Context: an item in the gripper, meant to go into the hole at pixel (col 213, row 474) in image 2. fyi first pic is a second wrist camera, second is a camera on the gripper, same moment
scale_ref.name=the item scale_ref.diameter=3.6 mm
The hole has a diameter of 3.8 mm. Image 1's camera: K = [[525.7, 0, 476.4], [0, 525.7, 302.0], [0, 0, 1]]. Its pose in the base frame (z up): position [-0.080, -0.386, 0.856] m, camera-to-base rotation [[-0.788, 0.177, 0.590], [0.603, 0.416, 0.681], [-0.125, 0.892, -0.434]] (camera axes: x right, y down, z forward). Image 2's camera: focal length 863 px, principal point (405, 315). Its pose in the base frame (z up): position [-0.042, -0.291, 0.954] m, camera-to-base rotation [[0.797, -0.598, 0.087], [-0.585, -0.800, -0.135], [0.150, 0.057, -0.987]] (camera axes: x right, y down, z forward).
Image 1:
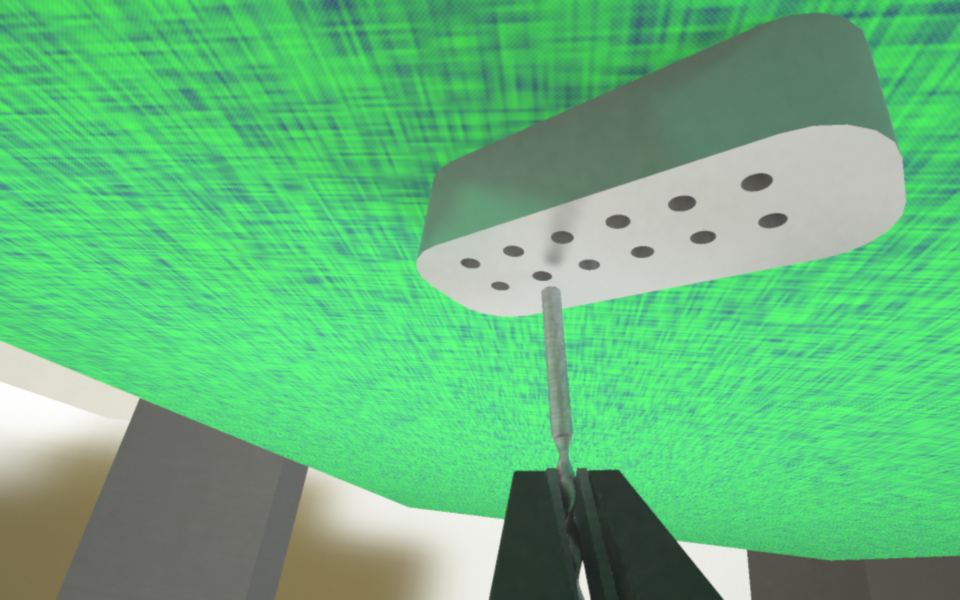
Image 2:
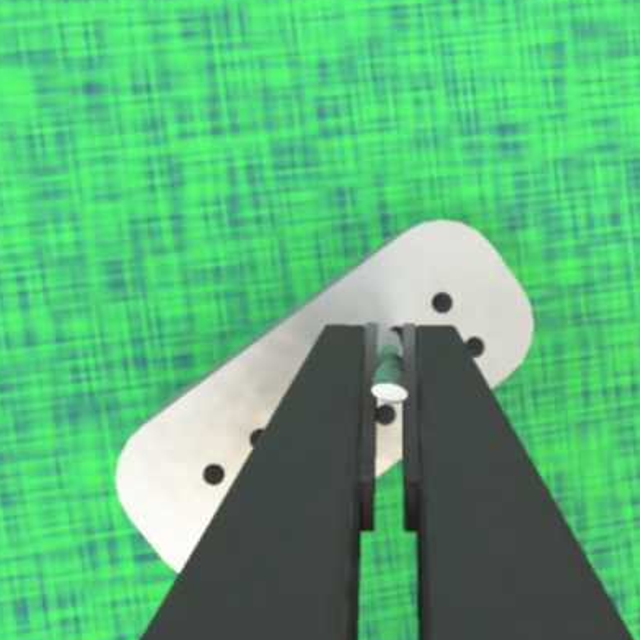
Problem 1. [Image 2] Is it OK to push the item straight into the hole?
Not yet. Swing the item's tail end 8 degrees to the right, pivoting on its leading end. Shift the item 29.4 mm to the left and 22.4 mm toward the bottom of the picture. Then slide it straight in.

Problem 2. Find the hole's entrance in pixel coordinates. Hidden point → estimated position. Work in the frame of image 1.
(772, 220)

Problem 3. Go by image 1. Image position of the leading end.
(550, 289)

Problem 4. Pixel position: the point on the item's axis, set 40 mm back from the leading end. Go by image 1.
(569, 525)

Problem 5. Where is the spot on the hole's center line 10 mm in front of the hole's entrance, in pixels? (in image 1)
(781, 281)

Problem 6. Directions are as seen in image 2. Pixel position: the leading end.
(389, 341)

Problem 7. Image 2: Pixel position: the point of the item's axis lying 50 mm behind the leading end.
(389, 379)

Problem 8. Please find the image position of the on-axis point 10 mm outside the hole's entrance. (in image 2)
(209, 489)

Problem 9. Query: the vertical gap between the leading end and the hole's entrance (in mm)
3.0 mm

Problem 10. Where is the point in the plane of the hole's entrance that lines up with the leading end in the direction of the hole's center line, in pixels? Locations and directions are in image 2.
(387, 339)

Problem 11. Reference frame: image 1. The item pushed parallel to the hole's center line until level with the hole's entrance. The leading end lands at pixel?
(551, 275)
